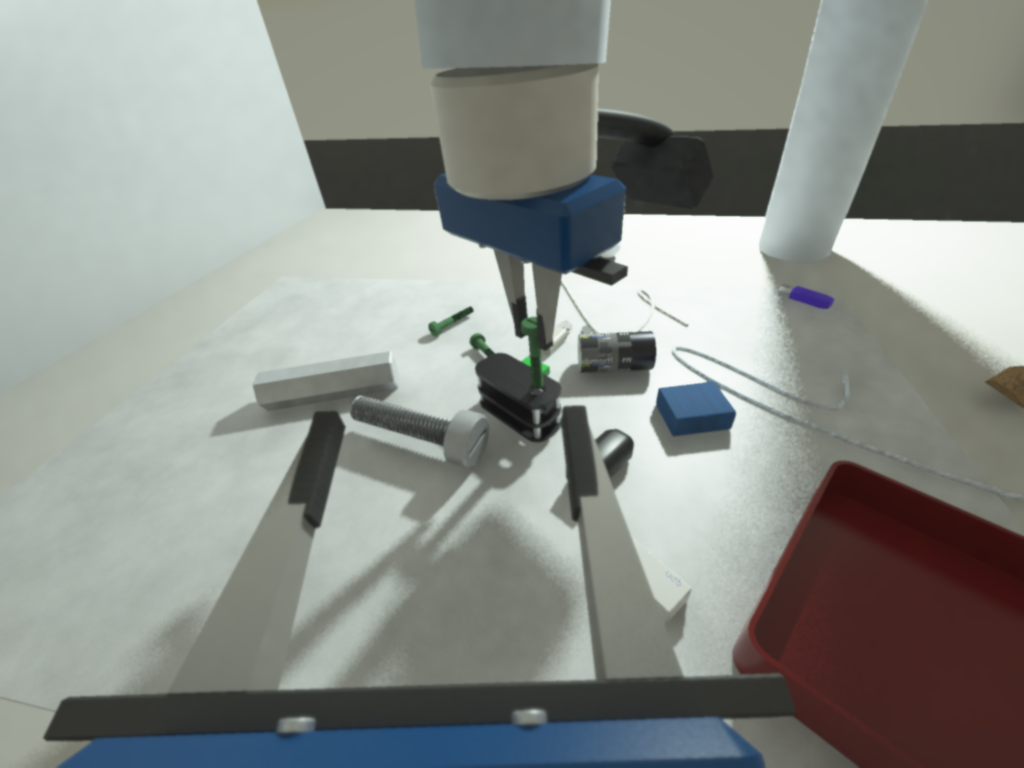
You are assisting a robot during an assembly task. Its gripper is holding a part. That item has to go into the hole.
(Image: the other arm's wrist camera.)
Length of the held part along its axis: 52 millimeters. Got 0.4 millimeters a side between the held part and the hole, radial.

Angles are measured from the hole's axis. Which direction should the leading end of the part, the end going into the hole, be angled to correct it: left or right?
left
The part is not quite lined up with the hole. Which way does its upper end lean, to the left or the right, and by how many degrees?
To the left, 2°
